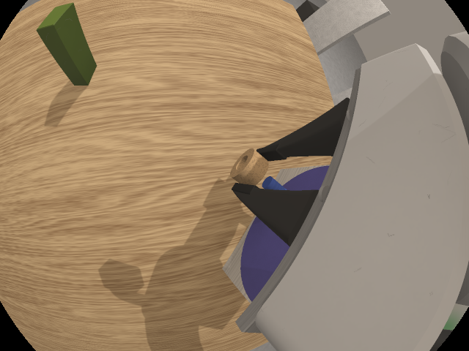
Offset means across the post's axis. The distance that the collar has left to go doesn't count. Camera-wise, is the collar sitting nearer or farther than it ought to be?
farther

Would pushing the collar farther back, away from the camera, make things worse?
Yes
